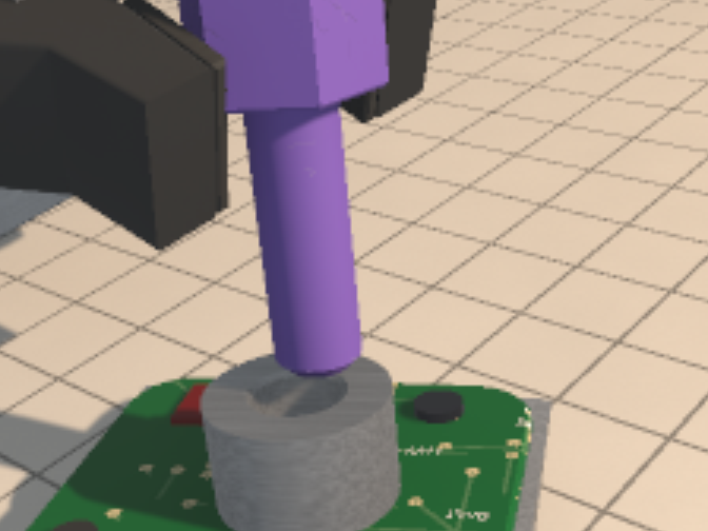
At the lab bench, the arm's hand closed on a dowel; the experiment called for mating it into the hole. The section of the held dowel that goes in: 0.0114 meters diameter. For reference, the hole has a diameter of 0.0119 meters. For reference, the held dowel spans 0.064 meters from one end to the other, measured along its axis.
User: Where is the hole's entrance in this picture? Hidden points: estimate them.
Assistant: [296, 391]
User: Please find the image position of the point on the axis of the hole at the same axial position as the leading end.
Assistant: [294, 374]
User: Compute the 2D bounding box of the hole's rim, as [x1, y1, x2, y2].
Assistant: [251, 370, 342, 414]
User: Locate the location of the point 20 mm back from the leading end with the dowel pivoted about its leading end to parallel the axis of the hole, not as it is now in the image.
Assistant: [303, 218]
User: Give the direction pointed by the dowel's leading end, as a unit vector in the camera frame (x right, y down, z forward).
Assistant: [0.08, 0.89, 0.44]
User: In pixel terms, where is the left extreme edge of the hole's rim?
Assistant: [250, 396]
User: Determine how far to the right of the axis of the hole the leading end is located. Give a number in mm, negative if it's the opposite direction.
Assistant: 3
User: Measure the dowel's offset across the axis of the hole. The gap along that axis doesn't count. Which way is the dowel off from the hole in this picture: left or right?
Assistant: right
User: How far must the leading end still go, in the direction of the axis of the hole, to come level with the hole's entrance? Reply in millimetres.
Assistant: 2 mm
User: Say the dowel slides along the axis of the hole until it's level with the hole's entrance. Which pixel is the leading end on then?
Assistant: [321, 380]
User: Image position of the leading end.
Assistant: [319, 364]
